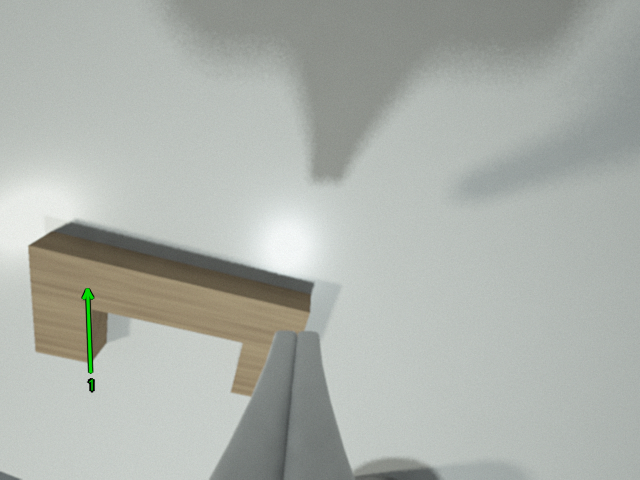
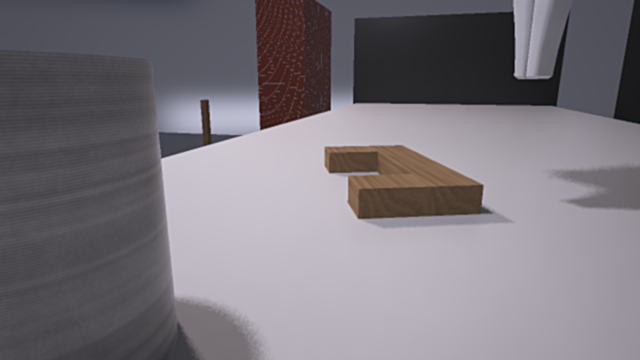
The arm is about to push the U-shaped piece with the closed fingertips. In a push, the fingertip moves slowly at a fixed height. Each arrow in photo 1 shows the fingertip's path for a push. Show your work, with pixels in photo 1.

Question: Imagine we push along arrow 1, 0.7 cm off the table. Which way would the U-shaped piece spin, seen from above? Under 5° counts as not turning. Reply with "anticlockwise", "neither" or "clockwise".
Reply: Center of mass: (175, 313)
Path: (90, 371) to (87, 290)
Looking along the push, its line passes 4.4 cm left of the center of mass.
Pushing on the left turns it clockwise.
Answer: clockwise
